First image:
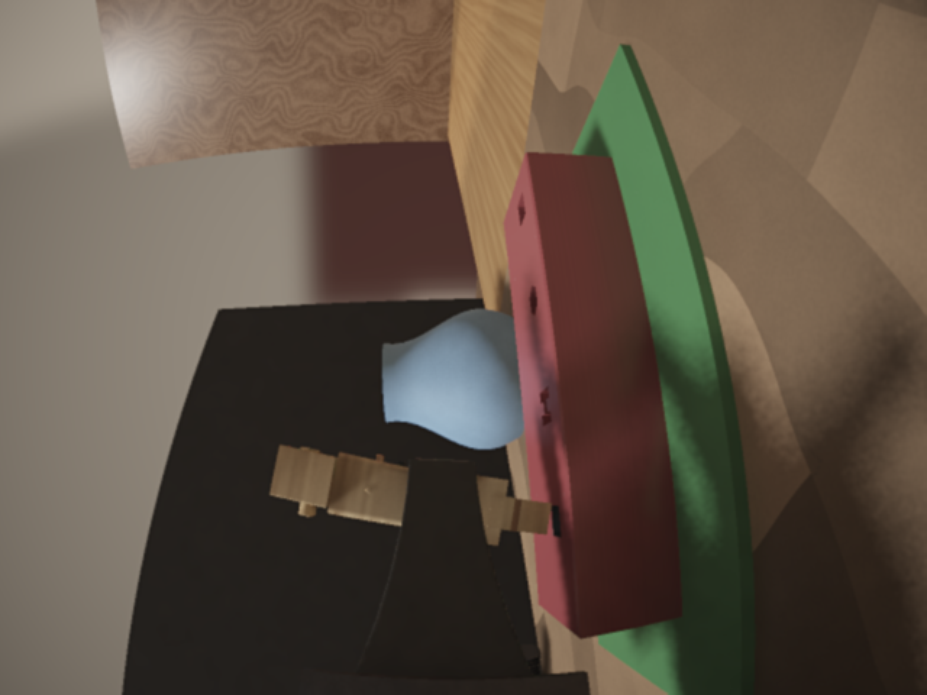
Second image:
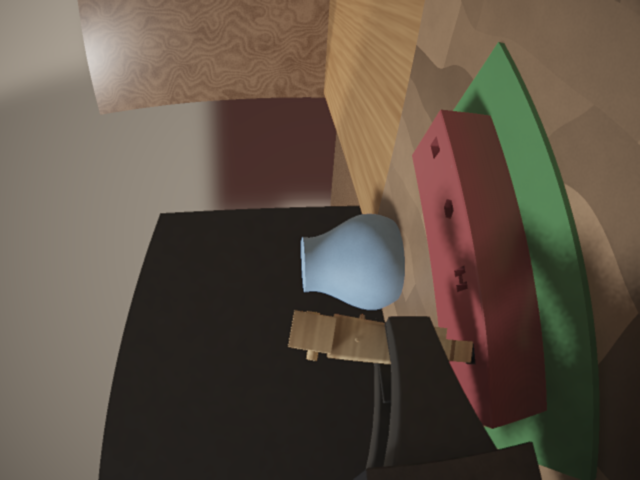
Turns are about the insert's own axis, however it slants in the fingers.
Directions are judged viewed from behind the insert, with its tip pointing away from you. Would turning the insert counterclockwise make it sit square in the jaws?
Yes
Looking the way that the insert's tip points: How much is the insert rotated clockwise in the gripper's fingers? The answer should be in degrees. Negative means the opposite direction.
31.3
